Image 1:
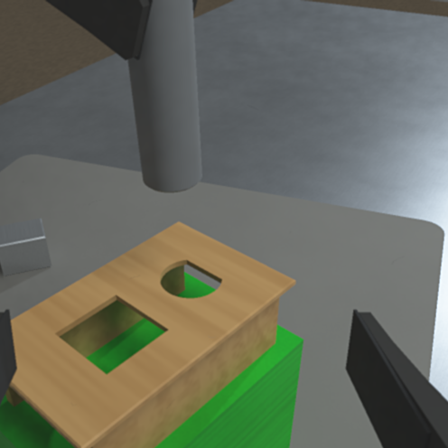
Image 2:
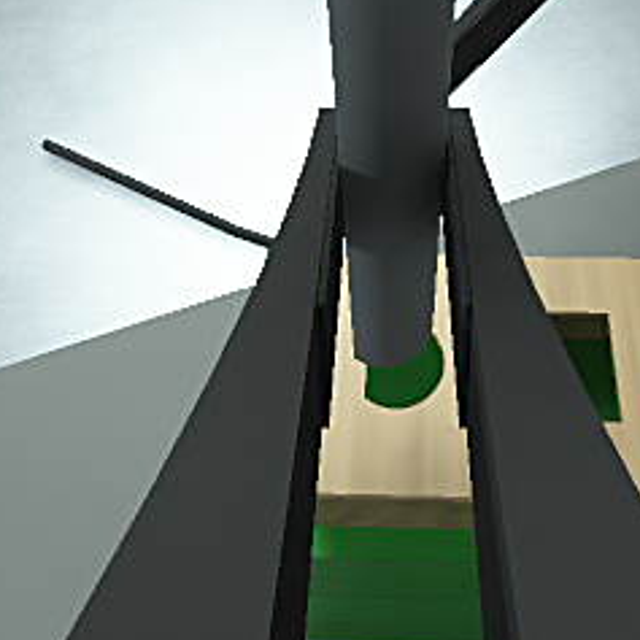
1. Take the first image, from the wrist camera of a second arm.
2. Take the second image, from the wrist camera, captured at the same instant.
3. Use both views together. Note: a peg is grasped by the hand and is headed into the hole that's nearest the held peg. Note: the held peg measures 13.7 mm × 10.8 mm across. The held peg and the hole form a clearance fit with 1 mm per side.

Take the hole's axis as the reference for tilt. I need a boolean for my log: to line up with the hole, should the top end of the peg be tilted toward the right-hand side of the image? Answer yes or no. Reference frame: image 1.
yes
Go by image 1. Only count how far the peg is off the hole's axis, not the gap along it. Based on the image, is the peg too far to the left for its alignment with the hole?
Yes
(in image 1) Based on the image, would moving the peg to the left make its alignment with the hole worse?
Yes
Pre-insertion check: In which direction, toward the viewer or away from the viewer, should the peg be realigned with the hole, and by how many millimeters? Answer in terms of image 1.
Toward the viewer, 5.0 mm
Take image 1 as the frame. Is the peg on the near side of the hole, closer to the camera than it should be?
No
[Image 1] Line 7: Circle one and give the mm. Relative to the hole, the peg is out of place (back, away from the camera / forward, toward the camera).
Back, away from the camera, 5.0 mm
